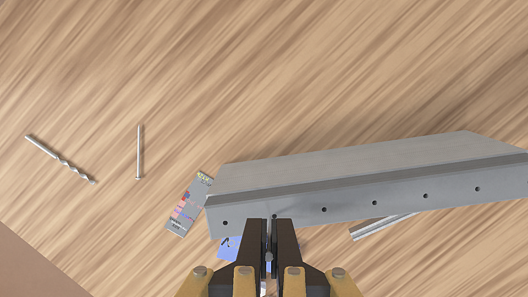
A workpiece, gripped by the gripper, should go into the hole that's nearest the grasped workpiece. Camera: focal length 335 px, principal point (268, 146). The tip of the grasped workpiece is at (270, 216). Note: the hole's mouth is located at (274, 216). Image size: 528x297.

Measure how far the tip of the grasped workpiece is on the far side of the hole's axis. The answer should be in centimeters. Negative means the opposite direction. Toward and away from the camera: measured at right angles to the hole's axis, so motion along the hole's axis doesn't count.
0.0

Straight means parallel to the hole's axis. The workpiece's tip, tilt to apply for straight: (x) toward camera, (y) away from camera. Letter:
x

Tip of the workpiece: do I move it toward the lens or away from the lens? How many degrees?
Toward the lens, 2°

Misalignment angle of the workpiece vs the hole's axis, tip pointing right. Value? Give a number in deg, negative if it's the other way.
+1

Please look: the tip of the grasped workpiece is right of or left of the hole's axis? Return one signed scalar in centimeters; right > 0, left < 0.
-0.2
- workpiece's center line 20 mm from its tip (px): (269, 233)
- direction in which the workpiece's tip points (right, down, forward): [0.02, -0.20, 0.98]
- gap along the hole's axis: 0.0 cm
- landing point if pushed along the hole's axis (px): (270, 216)
